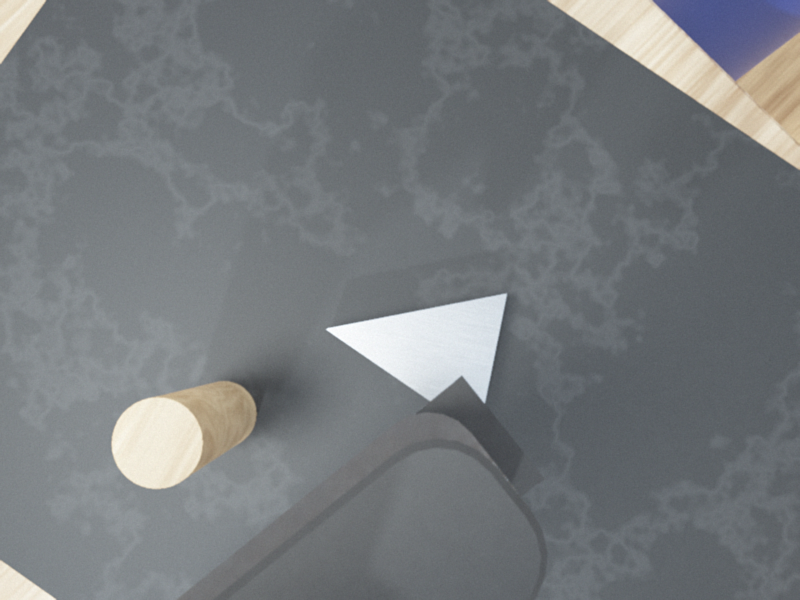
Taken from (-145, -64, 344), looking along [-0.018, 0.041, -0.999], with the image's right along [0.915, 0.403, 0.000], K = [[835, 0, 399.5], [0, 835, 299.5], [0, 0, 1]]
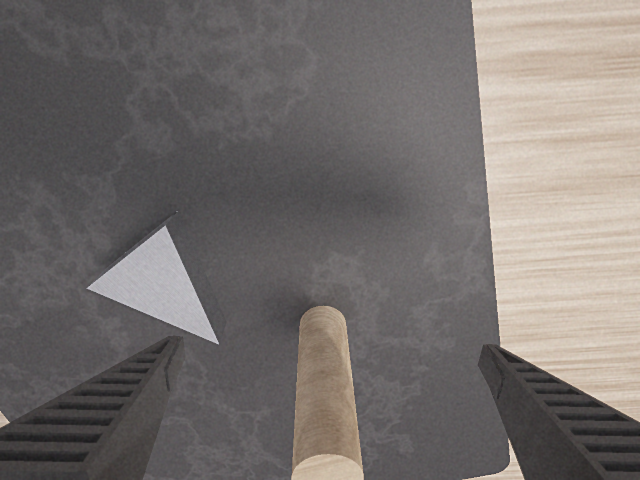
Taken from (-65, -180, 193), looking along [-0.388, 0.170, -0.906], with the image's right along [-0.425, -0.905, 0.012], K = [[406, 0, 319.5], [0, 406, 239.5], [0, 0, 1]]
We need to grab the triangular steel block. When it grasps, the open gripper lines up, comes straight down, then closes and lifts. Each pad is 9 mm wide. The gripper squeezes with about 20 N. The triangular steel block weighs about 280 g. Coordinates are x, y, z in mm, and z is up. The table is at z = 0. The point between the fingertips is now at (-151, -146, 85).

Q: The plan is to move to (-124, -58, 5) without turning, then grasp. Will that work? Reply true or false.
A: true

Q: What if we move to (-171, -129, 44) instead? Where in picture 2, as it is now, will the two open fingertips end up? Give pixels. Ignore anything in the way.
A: (202, 333) and (422, 339)

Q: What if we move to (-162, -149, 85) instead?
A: (209, 367) and (496, 374)

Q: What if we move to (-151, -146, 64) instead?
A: (200, 310) and (459, 317)

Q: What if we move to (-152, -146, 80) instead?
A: (190, 338) and (475, 346)
